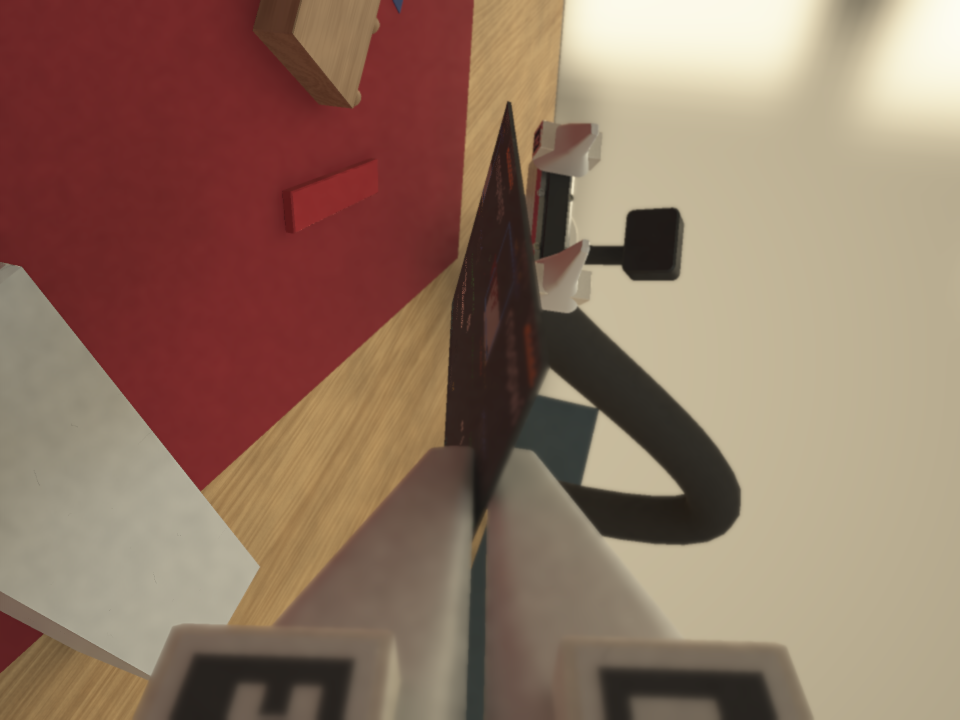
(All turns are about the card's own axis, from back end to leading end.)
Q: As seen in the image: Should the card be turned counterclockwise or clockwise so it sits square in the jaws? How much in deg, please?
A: 13.6° counterclockwise
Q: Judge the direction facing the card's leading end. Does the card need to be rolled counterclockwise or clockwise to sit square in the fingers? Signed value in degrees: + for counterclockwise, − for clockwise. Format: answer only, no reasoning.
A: -13.6
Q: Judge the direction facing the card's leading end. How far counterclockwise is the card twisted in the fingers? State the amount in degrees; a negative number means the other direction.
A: 13.6
